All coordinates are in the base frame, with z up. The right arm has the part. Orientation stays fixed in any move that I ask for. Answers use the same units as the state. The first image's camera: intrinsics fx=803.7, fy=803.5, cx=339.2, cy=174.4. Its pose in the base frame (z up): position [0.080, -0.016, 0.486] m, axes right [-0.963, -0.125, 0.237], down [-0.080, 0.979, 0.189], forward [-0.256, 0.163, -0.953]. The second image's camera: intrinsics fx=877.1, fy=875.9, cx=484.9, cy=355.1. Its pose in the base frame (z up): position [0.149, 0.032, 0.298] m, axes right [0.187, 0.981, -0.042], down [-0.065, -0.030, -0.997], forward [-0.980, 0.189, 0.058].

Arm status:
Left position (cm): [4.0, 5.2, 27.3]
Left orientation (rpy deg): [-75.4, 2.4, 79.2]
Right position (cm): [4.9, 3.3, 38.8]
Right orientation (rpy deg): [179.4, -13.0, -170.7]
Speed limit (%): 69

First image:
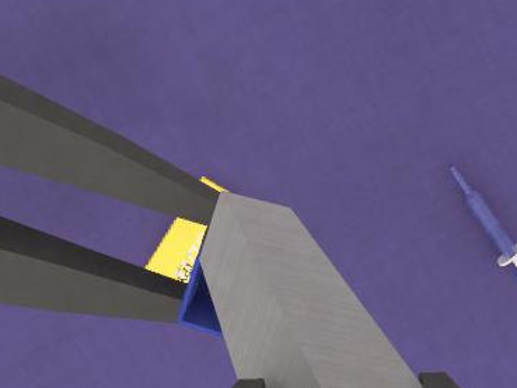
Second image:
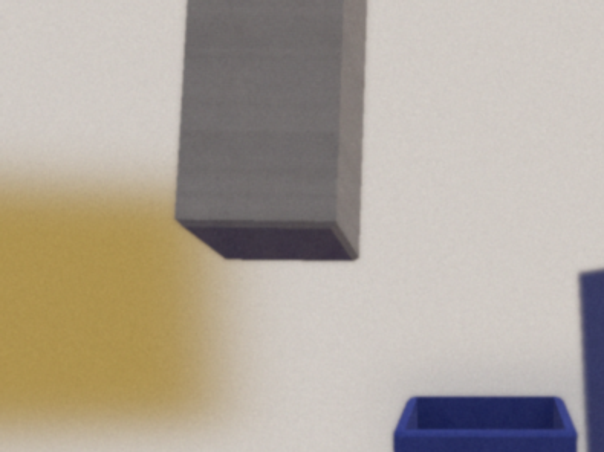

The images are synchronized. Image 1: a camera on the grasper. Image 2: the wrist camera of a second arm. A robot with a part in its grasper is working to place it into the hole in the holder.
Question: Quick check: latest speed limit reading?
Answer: 69%

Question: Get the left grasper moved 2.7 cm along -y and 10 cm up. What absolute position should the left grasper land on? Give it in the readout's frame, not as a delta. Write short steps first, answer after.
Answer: Now at [4.0, 5.2, 27.3]
Move by [0.0, -2.7, 10.0]
x: 4.0 + 0.0 = 4.0
y: 5.2 - 2.7 = 2.5
z: 27.3 + 10.0 = 37.3
Answer: [4.0, 2.5, 37.3]
